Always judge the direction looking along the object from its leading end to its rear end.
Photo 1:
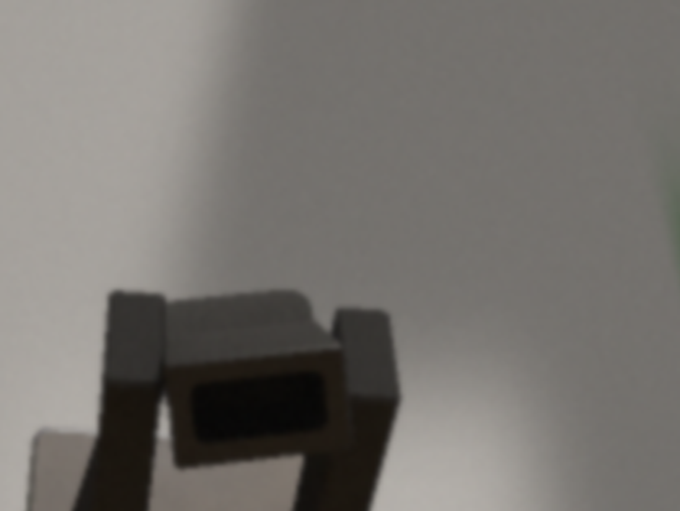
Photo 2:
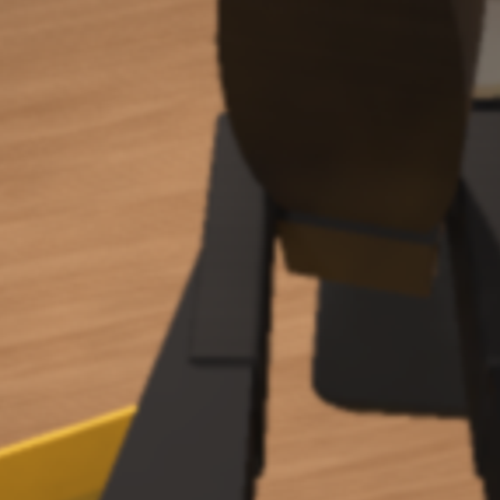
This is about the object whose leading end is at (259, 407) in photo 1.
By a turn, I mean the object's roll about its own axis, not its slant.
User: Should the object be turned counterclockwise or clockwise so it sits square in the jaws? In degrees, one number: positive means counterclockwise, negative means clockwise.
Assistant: -11
